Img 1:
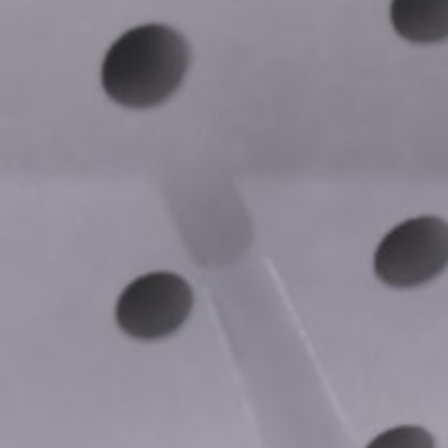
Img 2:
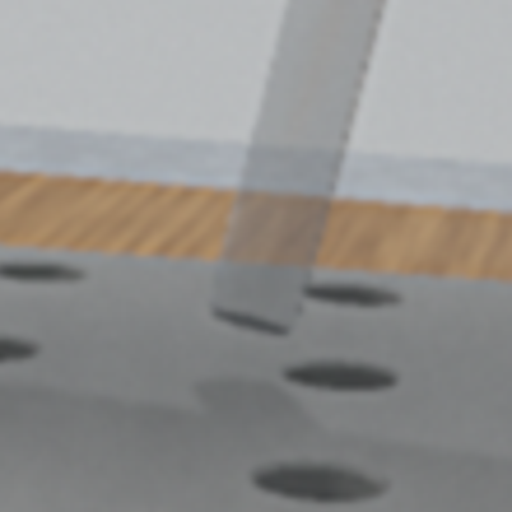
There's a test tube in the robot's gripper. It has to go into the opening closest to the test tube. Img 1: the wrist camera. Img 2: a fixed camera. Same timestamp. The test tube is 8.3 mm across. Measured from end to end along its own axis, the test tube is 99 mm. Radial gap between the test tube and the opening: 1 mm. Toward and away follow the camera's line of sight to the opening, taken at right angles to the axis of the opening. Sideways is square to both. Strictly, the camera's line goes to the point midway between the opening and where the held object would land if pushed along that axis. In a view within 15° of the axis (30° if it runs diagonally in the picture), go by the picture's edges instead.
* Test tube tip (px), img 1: (236, 274)
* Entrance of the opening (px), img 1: (155, 307)
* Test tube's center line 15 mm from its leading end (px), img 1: (265, 344)
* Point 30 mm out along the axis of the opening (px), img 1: (256, 433)
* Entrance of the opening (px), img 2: (339, 374)
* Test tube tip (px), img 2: (250, 322)
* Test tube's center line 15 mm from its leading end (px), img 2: (292, 163)
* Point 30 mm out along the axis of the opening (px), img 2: (359, 54)
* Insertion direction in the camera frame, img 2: [-0.03, 0.98, 0.21]
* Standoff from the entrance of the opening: 0.0058 m
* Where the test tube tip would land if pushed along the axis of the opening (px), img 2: (247, 384)
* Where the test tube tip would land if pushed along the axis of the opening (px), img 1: (216, 254)
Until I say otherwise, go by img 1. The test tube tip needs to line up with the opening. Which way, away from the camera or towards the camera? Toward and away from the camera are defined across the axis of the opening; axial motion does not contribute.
Away
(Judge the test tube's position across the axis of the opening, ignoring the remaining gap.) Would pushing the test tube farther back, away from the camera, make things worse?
No
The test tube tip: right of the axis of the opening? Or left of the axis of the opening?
Right
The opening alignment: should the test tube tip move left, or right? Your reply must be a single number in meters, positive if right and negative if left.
-0.0101
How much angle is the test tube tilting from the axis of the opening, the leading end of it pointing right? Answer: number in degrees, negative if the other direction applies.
12
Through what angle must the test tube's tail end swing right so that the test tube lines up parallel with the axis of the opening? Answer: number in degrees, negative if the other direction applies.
12
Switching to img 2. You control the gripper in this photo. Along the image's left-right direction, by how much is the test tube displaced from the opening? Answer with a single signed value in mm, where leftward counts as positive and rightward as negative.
+8.4 mm
